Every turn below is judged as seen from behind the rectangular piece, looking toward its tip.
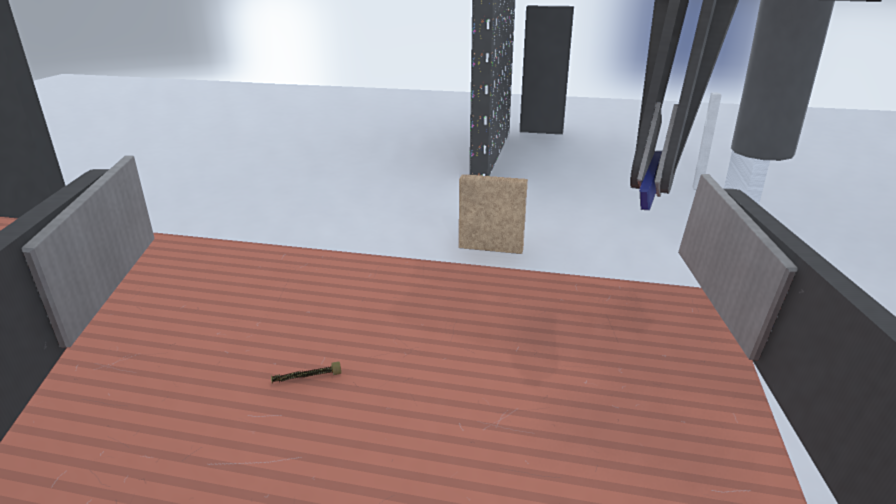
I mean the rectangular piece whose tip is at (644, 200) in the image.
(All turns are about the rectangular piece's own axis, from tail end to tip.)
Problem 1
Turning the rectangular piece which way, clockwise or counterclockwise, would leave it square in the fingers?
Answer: Counterclockwise
